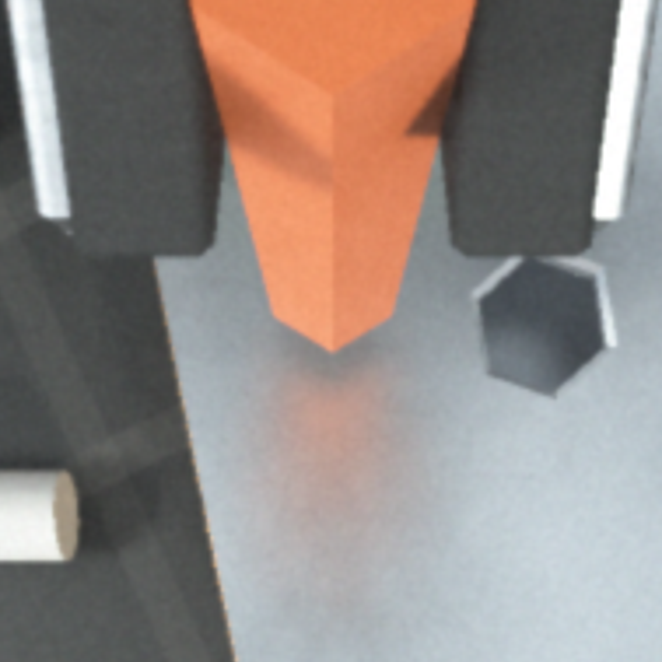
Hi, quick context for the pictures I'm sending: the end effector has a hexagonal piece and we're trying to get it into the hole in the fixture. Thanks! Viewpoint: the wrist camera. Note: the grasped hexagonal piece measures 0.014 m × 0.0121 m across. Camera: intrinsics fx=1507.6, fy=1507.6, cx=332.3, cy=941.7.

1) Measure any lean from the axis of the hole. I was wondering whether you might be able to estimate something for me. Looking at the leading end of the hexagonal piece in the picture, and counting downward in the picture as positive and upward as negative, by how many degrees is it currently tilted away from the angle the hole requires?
-6°
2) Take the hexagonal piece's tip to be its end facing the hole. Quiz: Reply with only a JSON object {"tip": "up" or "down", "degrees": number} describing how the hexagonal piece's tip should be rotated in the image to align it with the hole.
{"tip": "down", "degrees": 6}
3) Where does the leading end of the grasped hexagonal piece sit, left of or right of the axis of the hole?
left
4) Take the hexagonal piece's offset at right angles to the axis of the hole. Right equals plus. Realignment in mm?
23.2 mm
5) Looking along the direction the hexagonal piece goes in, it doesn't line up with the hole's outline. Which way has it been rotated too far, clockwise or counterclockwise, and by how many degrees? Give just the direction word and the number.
clockwise 11
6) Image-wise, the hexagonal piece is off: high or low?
High
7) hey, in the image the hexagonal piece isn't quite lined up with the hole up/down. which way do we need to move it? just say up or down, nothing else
down
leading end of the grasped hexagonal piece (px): (332, 279)
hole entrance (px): (543, 320)
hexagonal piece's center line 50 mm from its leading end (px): (332, 162)
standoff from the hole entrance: 11.7 mm
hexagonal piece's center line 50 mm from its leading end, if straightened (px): (331, 76)
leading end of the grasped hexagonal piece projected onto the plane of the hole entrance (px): (332, 309)
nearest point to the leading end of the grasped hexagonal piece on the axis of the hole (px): (559, 291)
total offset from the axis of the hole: 23.2 mm
